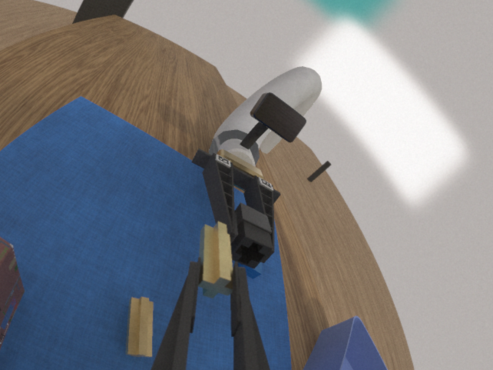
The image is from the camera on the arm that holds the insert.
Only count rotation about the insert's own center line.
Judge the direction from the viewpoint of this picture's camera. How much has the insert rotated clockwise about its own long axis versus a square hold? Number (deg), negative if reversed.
+22

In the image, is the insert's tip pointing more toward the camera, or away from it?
Away
